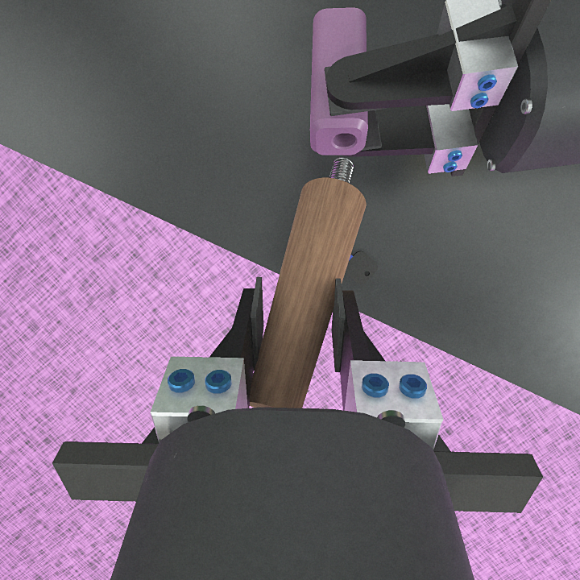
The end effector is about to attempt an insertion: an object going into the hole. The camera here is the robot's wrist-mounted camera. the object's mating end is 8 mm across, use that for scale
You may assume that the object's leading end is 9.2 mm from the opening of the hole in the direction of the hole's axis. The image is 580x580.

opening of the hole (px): (344, 141)
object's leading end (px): (343, 164)
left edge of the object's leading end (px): (333, 162)
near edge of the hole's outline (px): (344, 134)
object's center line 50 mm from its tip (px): (311, 276)
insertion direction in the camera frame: [0.04, -0.95, 0.30]
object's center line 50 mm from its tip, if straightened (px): (343, 287)
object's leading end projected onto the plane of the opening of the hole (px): (343, 143)

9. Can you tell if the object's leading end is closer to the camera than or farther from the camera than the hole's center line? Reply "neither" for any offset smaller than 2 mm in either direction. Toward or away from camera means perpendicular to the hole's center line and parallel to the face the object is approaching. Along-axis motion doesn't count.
neither

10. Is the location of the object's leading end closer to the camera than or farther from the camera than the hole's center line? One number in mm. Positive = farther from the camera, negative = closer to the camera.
1.4

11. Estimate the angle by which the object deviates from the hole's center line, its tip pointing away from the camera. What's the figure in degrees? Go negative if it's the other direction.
8

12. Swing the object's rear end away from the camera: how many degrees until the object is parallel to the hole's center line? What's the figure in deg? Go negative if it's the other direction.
8
